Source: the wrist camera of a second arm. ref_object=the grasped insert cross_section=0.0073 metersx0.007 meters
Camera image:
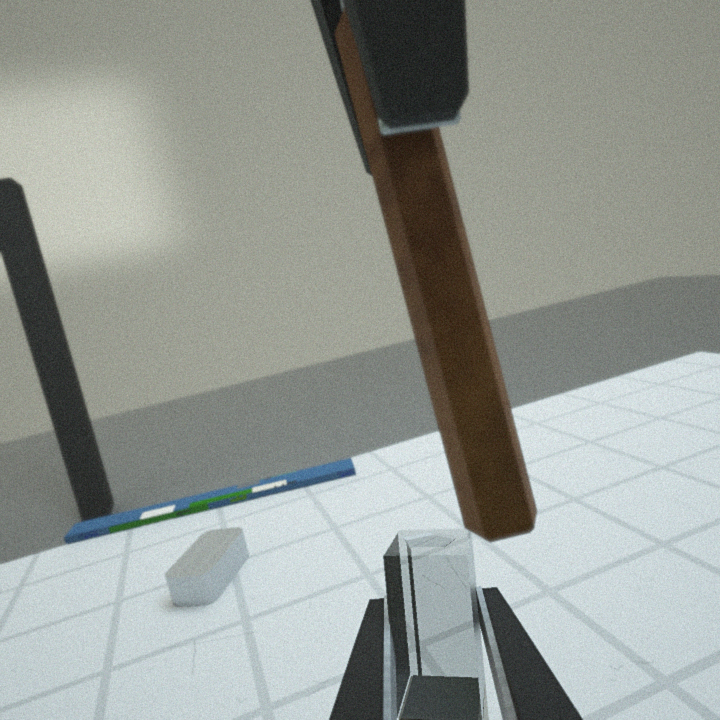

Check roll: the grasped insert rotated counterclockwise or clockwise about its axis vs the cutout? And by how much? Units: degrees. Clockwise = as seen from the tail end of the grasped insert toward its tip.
Counterclockwise, 10.4°
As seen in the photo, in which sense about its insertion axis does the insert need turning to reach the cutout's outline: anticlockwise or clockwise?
clockwise
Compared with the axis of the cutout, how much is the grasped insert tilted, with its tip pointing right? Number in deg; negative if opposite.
9.3
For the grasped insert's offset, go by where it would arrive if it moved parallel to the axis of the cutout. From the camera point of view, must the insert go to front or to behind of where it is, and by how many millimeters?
To behind, 38.2 mm
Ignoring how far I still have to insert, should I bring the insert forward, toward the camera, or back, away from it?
I should bring it back.
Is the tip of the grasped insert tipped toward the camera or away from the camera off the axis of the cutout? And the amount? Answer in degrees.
Away, 5.4°
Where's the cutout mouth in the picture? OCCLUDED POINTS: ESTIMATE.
[429, 539]
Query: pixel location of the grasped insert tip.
[504, 528]
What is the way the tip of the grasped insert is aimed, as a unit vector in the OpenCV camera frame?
[0.26, 0.97, 0.04]
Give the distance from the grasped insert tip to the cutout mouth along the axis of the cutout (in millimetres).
11.8 mm
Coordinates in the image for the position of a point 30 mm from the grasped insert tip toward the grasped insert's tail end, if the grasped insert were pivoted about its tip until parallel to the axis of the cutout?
[475, 220]
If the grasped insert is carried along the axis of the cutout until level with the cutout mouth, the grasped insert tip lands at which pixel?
[516, 651]
